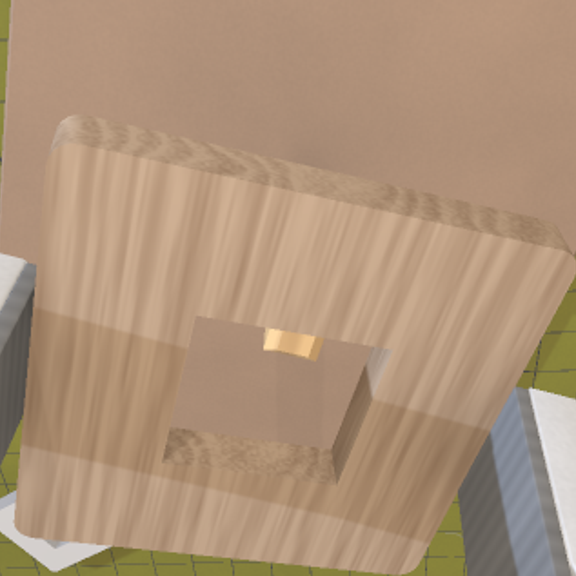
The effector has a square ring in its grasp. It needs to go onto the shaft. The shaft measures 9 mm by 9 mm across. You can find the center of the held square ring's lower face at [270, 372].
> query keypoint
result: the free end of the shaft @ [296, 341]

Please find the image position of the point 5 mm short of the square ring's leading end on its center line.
[272, 401]

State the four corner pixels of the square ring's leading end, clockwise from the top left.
[57, 107], [567, 223], [404, 541], [20, 497]

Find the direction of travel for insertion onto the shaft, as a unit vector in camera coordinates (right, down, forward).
[-0.02, -0.66, 0.75]

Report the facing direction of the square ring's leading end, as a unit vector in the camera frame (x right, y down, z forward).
[-0.11, -0.67, 0.74]

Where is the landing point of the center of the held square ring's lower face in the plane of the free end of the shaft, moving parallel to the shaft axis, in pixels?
[280, 214]

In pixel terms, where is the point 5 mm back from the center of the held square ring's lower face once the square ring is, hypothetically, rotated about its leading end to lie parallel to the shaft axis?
[268, 401]

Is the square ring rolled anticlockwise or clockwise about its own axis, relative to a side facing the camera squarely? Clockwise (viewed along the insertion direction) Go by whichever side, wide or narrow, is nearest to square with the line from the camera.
Clockwise

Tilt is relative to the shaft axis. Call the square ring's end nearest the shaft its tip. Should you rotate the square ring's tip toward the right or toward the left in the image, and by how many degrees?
Toward the right, 5°

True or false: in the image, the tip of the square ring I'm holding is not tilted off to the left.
False

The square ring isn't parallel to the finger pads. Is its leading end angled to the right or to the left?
Left

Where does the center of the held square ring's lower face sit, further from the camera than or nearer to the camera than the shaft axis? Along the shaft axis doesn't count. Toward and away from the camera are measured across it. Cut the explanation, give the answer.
Nearer

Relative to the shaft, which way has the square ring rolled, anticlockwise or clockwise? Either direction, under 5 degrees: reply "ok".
ok
